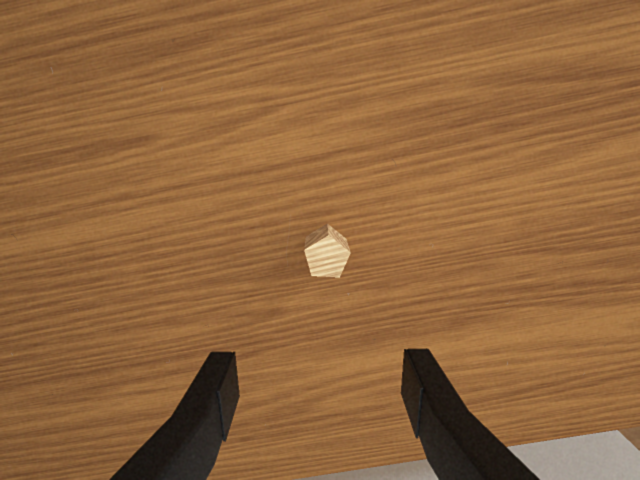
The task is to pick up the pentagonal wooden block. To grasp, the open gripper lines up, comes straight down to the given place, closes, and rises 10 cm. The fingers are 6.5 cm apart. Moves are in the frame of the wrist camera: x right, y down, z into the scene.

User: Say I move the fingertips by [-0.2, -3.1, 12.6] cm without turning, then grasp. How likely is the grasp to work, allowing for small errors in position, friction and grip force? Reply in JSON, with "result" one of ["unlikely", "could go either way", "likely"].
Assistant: {"result": "likely"}

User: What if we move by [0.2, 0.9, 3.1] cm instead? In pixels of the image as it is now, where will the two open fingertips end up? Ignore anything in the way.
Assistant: [258, 364] and [390, 362]

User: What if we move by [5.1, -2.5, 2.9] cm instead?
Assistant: [358, 296] and [491, 294]
